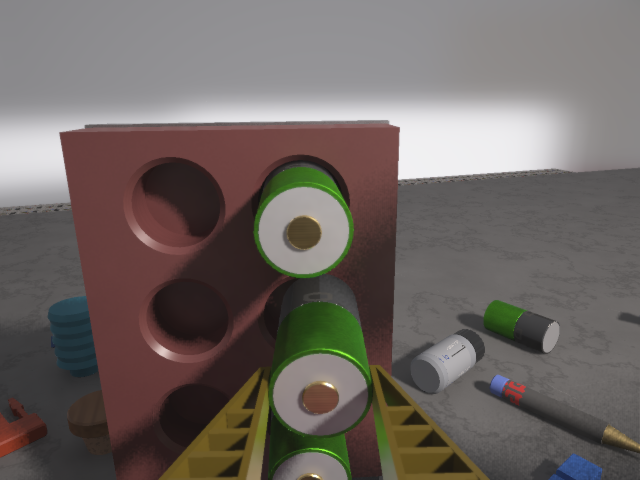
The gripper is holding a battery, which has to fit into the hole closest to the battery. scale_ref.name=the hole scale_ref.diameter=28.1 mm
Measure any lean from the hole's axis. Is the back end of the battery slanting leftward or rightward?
It slants leftward.
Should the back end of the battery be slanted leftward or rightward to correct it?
It should be slanted rightward.
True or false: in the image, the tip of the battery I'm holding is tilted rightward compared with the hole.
True
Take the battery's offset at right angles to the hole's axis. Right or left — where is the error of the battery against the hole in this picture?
Right
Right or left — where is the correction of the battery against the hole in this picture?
Left
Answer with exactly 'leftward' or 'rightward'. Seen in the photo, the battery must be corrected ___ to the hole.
leftward
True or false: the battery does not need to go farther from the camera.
False
